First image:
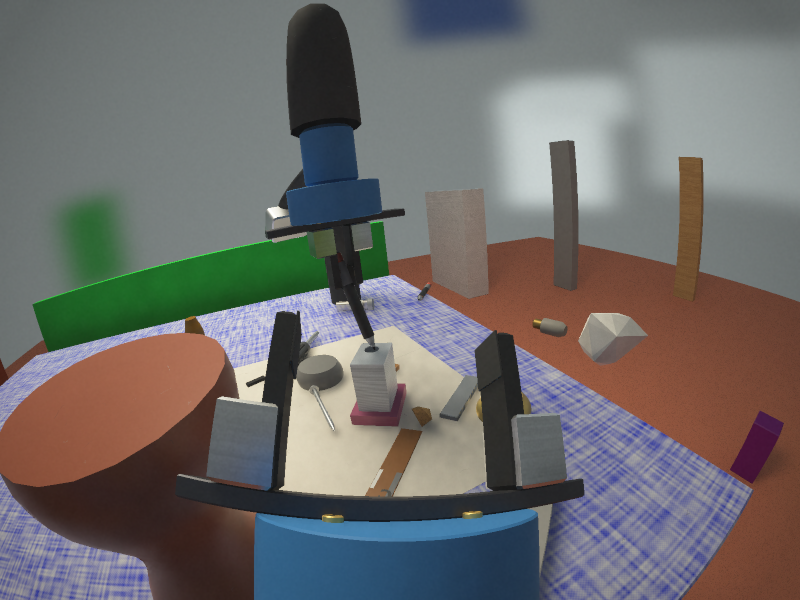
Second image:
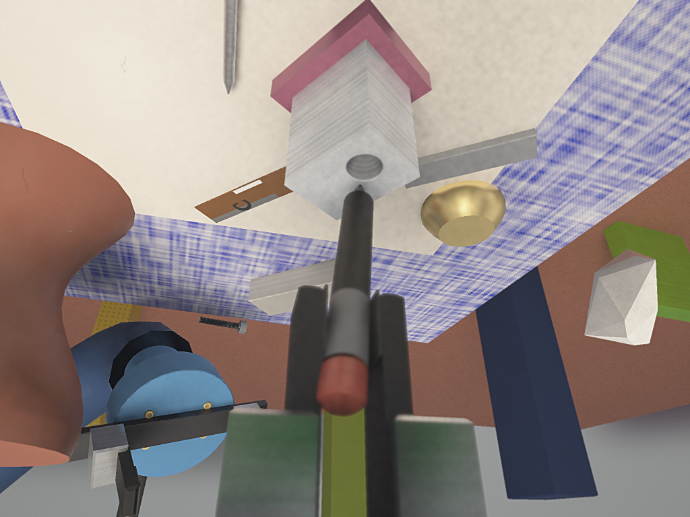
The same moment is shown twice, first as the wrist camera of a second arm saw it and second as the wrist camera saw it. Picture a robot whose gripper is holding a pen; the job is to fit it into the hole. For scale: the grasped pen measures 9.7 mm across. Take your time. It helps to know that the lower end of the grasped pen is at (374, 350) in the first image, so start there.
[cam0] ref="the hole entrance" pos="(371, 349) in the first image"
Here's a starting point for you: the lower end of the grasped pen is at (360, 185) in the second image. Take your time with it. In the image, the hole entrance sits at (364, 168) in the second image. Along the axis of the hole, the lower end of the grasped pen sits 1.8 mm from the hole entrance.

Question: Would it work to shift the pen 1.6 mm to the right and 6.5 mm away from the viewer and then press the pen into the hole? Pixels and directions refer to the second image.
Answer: Not yet. That move goes the wrong way. Tilt the pen's rear end 3° to the right and 21° away from the viewer, pivoting on its leading end. Shift the pen 1.6 mm to the right and 6.5 mm toward the viewer. Then push it straight in.
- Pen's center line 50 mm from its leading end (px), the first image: (351, 294)
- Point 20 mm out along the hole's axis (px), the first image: (368, 327)
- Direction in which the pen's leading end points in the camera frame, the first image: [0.37, 0.92, 0.07]
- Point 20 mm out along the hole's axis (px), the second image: (365, 216)
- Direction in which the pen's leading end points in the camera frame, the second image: [0.07, -0.61, 0.79]
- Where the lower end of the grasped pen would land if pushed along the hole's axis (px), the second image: (360, 181)
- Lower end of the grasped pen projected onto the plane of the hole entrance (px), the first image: (375, 351)
